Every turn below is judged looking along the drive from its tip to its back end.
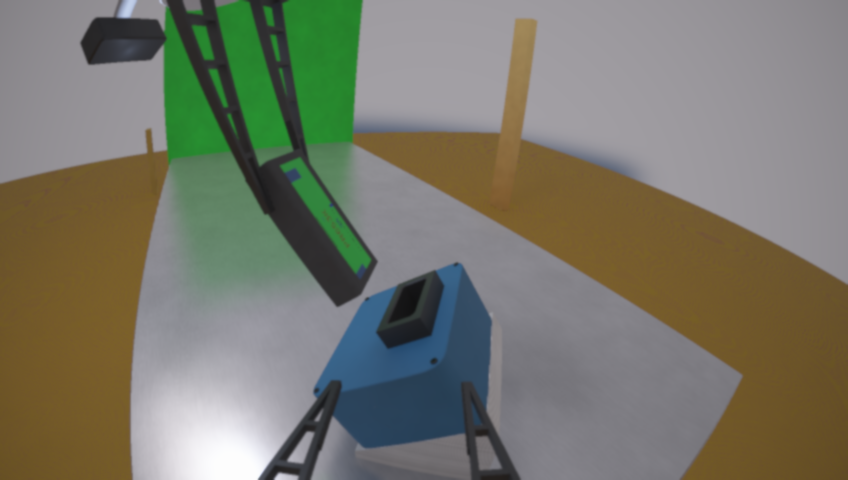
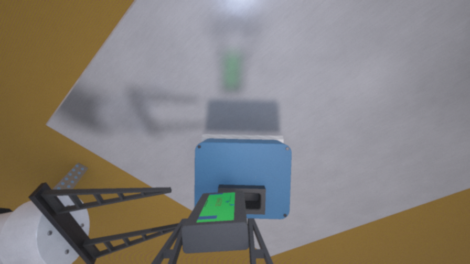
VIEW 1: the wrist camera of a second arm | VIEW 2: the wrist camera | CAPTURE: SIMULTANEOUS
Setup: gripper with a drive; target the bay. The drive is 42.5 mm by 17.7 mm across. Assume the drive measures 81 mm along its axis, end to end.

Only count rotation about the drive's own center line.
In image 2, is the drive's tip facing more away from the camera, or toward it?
away
